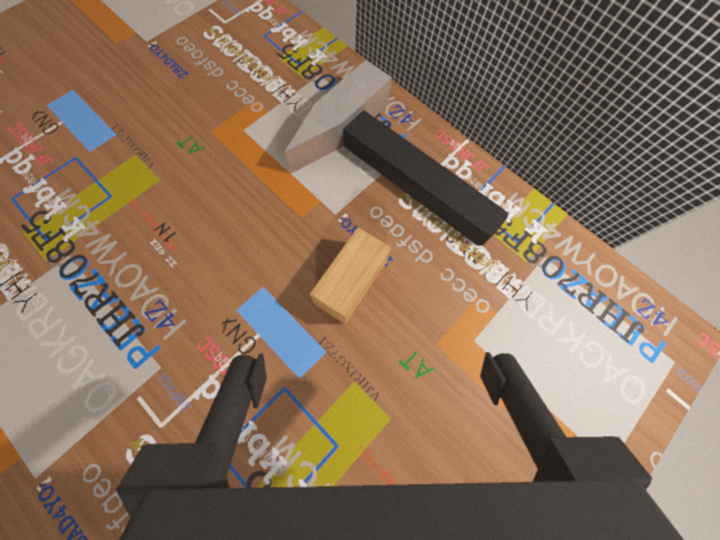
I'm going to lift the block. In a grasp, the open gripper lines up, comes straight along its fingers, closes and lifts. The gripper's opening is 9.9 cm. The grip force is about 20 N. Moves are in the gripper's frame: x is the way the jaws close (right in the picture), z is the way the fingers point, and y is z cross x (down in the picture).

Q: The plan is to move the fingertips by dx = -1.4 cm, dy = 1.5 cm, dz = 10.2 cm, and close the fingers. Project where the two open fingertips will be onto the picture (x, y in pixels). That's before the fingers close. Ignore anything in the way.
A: [278, 284] and [411, 284]

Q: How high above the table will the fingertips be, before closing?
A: 2.7 cm

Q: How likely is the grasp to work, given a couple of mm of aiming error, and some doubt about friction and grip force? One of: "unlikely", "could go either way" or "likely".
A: likely

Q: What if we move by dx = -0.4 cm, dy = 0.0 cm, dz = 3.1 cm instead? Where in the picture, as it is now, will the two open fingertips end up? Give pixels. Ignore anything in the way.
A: [271, 324] and [455, 324]

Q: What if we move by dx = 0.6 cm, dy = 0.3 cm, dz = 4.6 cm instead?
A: [293, 312] and [463, 312]

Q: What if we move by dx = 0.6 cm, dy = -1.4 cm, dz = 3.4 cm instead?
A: [287, 300] and [474, 299]

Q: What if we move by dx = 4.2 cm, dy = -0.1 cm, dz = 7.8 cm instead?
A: [354, 279] and [501, 279]
